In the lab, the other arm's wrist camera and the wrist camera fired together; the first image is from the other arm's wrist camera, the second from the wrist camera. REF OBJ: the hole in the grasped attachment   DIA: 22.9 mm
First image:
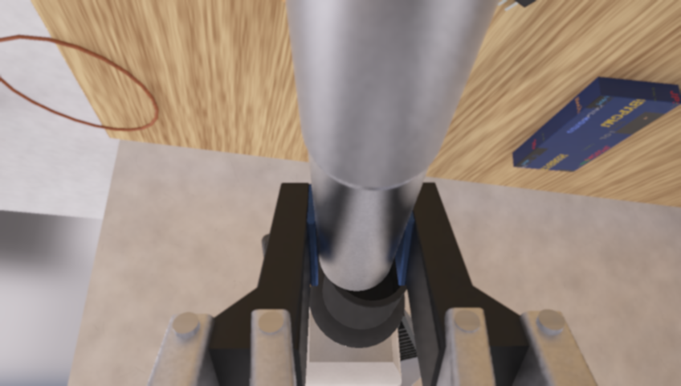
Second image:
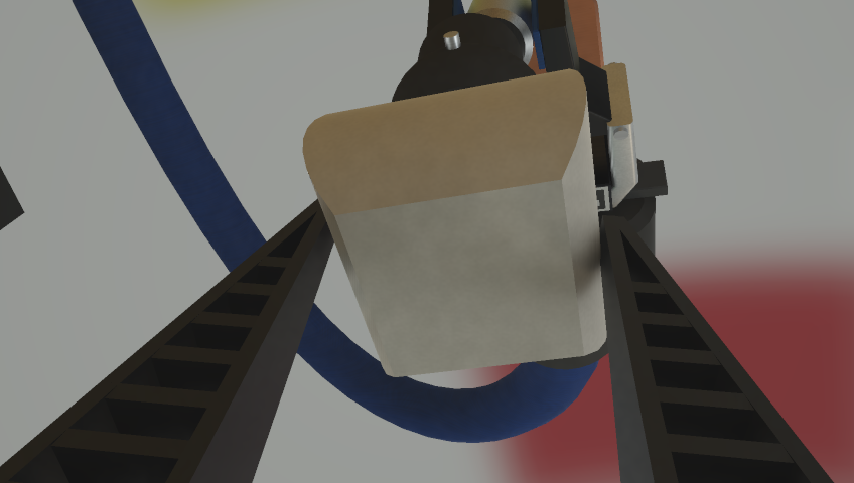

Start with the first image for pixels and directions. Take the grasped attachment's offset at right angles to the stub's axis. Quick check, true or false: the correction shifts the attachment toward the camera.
True
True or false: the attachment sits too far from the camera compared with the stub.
True
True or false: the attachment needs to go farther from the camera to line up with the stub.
False
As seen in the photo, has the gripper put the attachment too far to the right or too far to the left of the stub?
It has put it too far to the right.
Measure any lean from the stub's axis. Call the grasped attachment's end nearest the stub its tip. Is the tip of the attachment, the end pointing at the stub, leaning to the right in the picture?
Yes
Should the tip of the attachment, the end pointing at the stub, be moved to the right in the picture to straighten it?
No
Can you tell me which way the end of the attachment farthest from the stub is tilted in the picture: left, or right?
Left
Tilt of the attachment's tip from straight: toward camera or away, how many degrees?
Away, 7°
